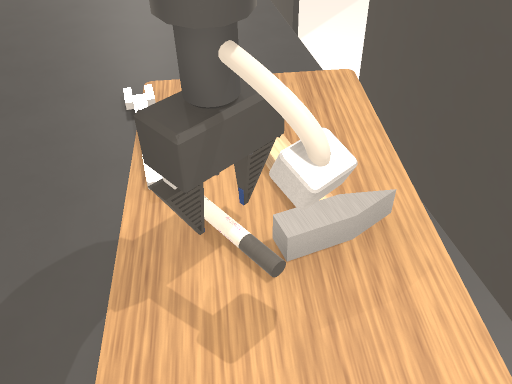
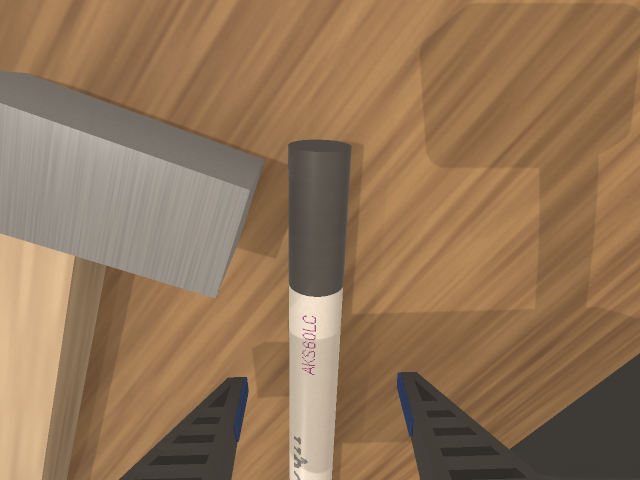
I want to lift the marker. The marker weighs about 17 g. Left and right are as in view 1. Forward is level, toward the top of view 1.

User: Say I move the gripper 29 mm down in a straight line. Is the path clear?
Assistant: No.
